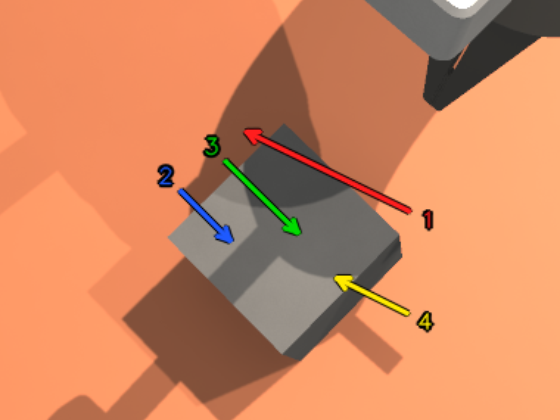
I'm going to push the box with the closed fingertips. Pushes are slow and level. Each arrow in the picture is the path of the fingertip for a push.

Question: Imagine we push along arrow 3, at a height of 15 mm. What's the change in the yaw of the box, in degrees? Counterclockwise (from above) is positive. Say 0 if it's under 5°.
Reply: -34
